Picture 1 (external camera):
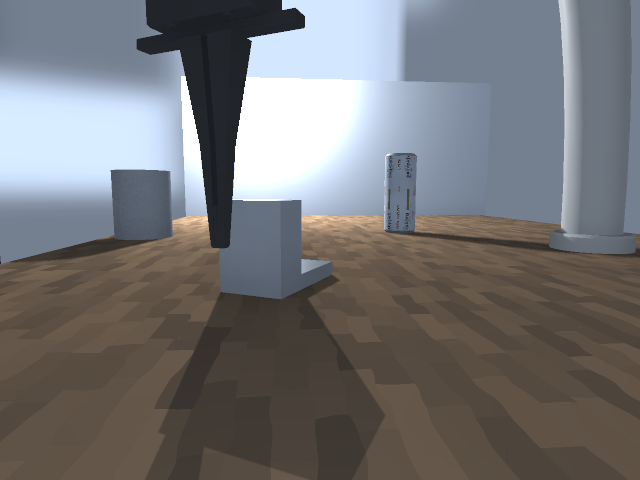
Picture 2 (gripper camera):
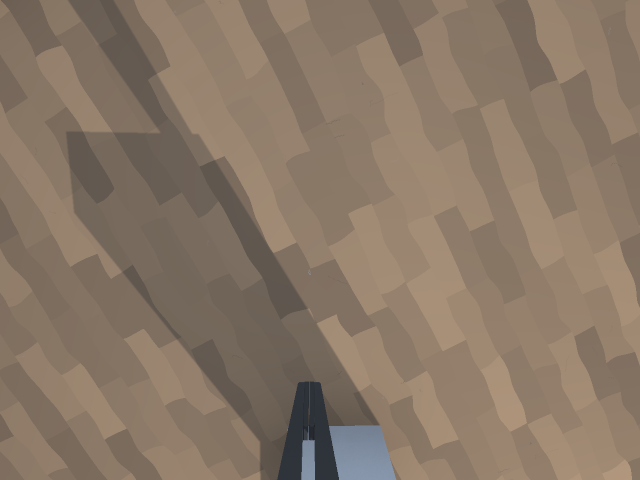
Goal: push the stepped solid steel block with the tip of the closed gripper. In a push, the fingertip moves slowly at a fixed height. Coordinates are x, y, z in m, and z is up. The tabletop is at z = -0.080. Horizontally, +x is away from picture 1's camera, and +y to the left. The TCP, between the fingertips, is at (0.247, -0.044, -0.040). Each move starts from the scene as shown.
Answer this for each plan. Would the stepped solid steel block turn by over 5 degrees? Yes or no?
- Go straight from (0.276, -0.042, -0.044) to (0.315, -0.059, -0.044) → No
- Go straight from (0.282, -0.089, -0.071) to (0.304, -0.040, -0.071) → Yes
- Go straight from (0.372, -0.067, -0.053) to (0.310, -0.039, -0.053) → Yes
